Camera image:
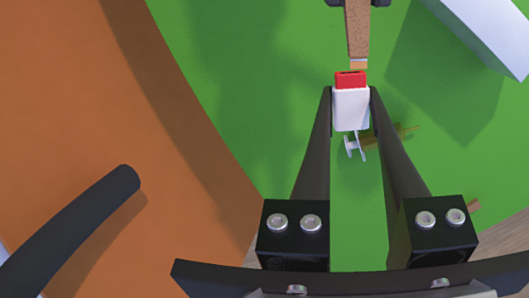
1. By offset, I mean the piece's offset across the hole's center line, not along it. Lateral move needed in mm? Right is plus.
-4 mm

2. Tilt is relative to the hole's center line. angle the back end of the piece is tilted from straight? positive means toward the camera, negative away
-11.5°

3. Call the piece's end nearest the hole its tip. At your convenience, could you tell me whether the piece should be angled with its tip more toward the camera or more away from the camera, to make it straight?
Away

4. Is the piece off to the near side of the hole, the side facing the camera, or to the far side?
far

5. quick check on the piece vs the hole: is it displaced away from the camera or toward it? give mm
away from the camera, 5 mm

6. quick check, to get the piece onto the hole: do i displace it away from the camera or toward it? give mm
toward the camera, 5 mm
